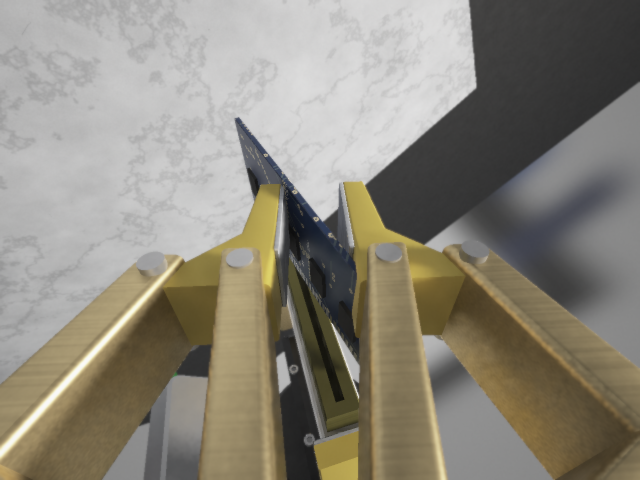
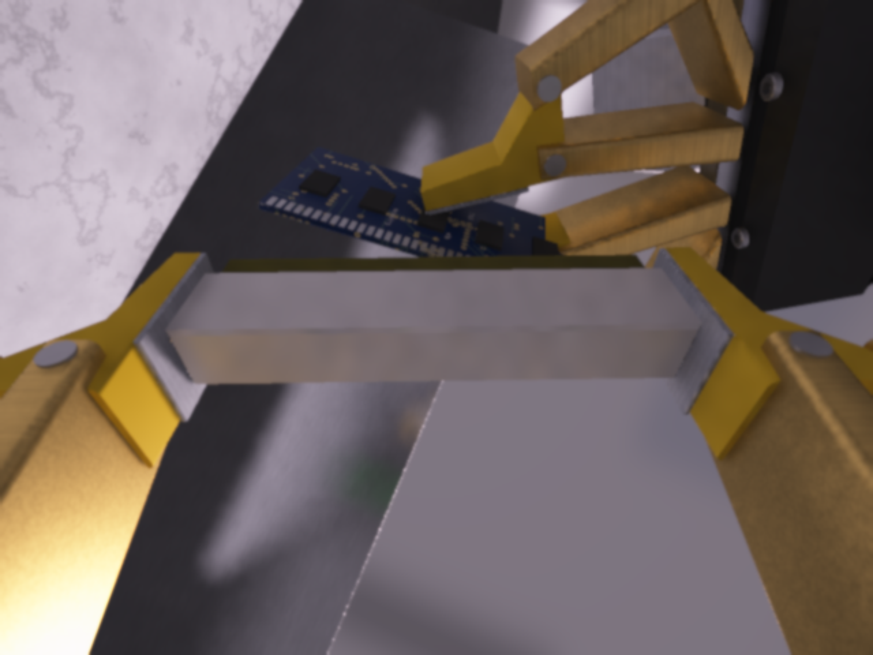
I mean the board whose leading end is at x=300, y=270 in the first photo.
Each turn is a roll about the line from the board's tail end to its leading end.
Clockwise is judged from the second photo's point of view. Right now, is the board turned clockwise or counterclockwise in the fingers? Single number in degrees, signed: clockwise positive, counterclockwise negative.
+28
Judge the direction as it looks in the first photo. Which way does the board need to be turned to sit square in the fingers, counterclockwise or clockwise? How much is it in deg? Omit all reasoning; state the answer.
Clockwise, 28°
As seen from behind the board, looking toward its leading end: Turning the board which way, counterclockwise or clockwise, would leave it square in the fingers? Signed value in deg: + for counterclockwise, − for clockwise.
-28
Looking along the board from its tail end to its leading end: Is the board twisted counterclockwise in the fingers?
Yes
